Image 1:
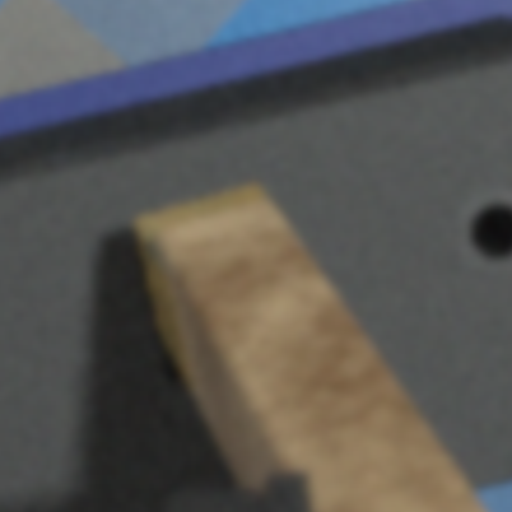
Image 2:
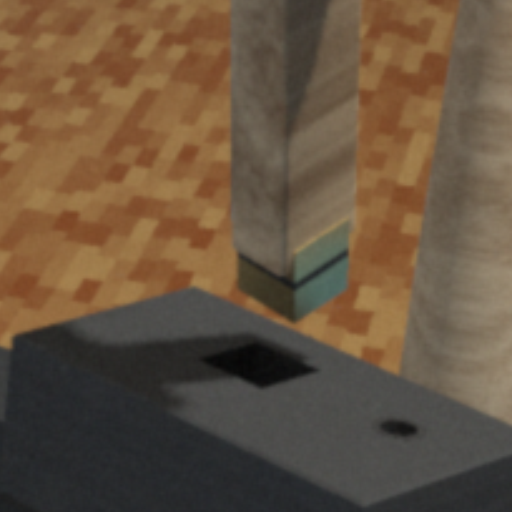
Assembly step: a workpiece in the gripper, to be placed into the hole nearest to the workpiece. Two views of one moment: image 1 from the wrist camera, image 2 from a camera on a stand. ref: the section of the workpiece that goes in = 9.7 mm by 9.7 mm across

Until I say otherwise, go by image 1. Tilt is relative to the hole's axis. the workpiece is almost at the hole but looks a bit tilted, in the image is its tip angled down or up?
its tip is angled up.

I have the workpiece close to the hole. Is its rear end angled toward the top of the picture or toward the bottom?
Bottom

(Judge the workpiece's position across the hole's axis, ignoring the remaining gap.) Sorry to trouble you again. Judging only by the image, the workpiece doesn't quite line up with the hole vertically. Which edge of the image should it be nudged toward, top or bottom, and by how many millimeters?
Bottom, 4.4 mm

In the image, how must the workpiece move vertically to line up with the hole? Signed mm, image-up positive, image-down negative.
-4.4 mm

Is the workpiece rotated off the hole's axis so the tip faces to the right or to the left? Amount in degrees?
12.8° left

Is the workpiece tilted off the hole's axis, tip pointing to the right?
No

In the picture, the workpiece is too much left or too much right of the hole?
Too much left

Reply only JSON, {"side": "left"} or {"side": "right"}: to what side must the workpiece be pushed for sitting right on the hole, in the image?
{"side": "right"}
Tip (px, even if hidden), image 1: (208, 256)
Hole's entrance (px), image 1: (219, 299)
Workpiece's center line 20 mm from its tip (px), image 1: (268, 358)
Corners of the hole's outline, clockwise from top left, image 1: (135, 248), (270, 215), (303, 349), (168, 382)
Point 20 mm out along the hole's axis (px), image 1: (216, 332)
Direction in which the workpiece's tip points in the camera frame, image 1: [-0.25, -0.31, 0.92]
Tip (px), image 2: (292, 290)
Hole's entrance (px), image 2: (259, 364)
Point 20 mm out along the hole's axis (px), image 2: (275, 215)
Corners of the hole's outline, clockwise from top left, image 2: (196, 359), (256, 341), (321, 370), (261, 389)
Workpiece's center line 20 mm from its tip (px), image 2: (294, 164)
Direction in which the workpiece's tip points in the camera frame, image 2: [0.07, 0.81, 0.58]
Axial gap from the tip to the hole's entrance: 0.93 cm
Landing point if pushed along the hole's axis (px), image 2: (284, 358)
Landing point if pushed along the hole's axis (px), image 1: (210, 244)
